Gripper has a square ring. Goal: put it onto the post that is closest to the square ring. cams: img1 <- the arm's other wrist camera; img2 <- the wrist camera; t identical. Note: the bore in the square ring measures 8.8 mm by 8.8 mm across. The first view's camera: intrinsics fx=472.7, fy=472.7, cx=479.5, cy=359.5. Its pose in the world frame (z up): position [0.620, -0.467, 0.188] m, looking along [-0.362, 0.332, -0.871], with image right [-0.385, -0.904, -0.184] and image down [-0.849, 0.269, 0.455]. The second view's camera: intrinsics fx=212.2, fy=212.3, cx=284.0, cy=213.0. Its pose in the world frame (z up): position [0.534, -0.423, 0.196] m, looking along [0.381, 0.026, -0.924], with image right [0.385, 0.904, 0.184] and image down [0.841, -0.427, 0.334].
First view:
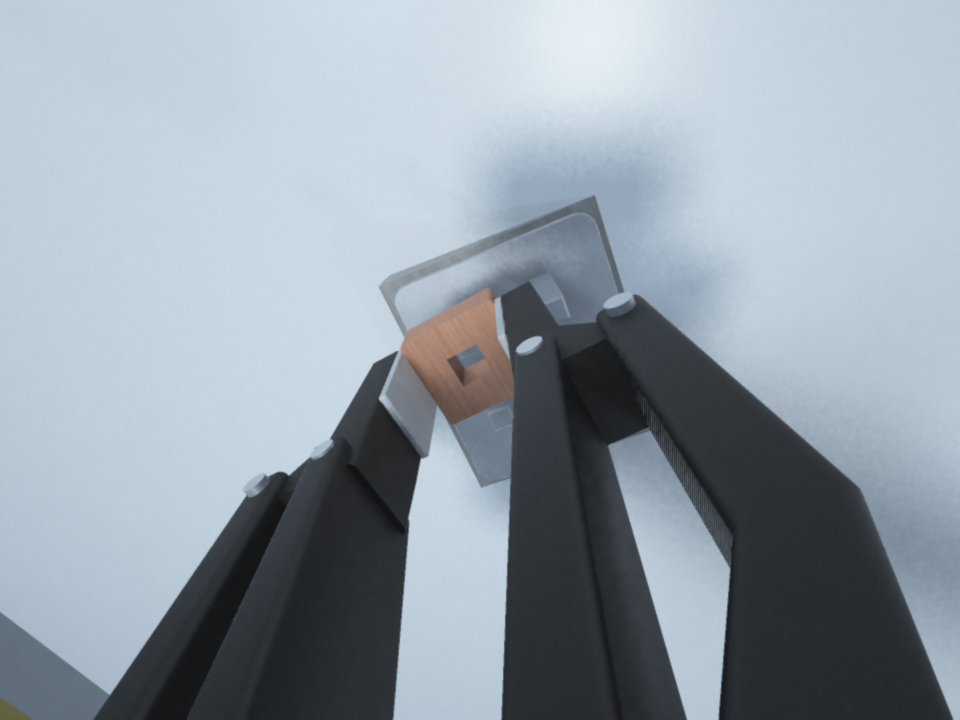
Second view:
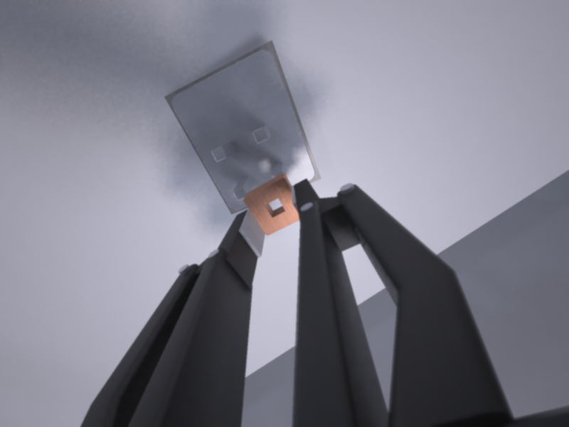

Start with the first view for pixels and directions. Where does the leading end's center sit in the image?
(470, 349)
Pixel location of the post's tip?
(468, 345)
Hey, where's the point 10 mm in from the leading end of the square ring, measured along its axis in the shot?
(469, 363)
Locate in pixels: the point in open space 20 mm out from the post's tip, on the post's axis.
(466, 369)
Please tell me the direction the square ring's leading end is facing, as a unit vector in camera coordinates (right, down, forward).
[0.00, -0.40, 0.92]
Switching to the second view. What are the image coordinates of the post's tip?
(278, 178)
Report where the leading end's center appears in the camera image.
(275, 201)
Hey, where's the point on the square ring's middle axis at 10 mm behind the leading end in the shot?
(275, 207)
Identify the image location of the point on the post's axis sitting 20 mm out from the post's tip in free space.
(278, 186)
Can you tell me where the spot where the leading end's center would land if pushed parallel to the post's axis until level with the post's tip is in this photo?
(277, 189)
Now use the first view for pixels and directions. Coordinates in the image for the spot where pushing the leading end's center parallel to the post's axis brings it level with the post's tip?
(472, 322)
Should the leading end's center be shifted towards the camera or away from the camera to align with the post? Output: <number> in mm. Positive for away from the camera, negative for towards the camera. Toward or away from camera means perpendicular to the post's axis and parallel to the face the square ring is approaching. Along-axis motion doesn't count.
8.2
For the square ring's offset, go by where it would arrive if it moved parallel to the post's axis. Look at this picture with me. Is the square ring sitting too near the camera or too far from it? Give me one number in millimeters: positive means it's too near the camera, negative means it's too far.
+8.2 mm
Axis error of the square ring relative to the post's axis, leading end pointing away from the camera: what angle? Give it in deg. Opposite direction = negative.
-1
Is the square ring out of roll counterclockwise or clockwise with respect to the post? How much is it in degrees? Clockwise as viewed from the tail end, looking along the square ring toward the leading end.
counterclockwise, 6 degrees
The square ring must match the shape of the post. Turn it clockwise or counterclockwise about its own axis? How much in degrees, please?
clockwise, 6 degrees
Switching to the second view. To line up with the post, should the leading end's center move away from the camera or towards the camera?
towards
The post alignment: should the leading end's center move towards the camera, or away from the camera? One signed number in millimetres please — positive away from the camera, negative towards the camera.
-8.2
